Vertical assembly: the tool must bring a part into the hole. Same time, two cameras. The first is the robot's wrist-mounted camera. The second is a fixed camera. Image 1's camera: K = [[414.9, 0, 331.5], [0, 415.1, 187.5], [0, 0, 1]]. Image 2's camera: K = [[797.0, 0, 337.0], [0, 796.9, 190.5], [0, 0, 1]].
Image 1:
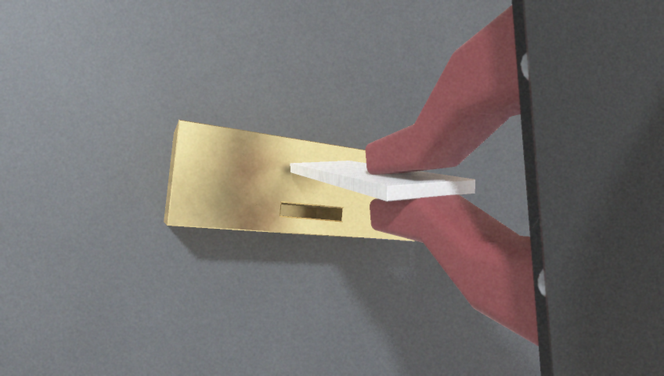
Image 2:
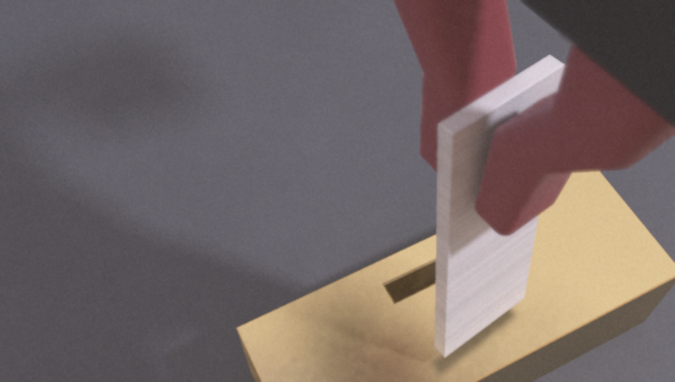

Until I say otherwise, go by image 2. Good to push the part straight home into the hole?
No. Tilt the part's tail end 6 deg right and 7 deg closer to the camera, pivoting on its tip. Turn it 10 deg clockwise, as seen from its tail end. Move the part 15 mm left and 14 mm farther from the camera. Then push it straight in.
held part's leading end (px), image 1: [320, 166]
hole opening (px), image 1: [312, 211]
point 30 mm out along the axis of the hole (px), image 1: [341, 213]
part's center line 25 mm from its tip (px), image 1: [343, 171]
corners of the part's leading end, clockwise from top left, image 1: [290, 163], [349, 160], [349, 169], [290, 172]
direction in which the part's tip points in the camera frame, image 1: [-0.39, -0.12, 0.91]
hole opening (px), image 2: [436, 270]
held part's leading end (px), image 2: [480, 322]
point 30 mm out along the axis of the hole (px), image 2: [447, 216]
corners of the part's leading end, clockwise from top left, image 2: [434, 347], [513, 288], [524, 298], [444, 358]
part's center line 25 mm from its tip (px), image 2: [485, 268]
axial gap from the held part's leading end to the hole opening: 6 mm
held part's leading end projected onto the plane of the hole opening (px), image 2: [477, 330]
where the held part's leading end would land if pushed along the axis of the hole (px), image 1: [315, 167]

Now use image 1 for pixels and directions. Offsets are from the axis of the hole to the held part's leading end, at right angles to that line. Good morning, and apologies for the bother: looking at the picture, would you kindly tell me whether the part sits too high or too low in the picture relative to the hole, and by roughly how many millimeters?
Too high, by 20 mm

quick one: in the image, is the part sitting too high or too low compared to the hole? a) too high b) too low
a

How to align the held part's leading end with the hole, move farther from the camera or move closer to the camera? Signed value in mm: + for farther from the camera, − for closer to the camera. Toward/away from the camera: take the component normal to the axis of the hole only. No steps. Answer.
-3

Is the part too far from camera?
Yes
